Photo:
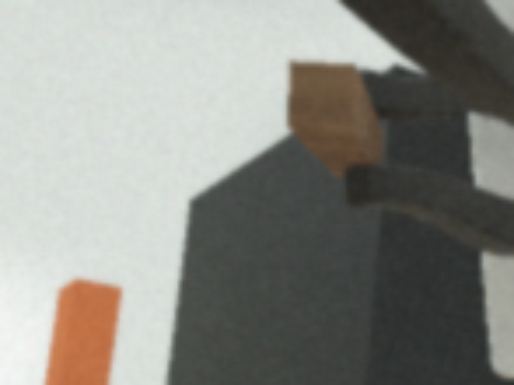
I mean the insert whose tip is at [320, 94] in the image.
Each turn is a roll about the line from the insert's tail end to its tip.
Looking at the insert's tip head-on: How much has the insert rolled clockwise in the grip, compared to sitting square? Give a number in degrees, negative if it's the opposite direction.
8

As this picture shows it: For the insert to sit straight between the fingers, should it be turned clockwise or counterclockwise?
counterclockwise
